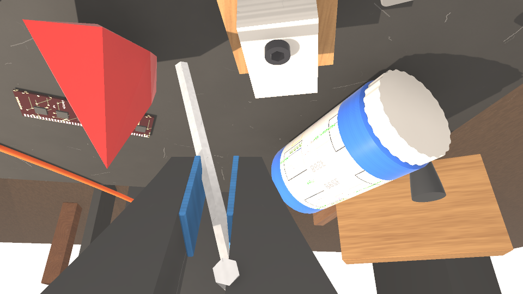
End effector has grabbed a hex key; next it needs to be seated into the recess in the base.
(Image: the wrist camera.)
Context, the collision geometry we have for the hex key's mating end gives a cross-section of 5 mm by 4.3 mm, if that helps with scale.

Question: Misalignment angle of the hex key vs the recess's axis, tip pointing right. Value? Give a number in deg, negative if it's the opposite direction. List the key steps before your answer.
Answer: Tip at [181, 65]
50 mm back along its center line: [213, 195]
If it were straight, that would be at [164, 203]
The difference has a component of 49.8 px right
At about 3.61 px/mm, that's 49.8 / 3.61 = 13.8 mm
Its rear end leans asin(13.8 / 50) = 16° that way, so its tip points left
=> -16
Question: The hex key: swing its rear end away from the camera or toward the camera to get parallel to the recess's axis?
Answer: away
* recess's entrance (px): [277, 56]
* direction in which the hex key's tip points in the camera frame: [-0.29, -0.84, 0.45]
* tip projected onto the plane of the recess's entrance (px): [183, 50]
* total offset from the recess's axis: 34.1 mm
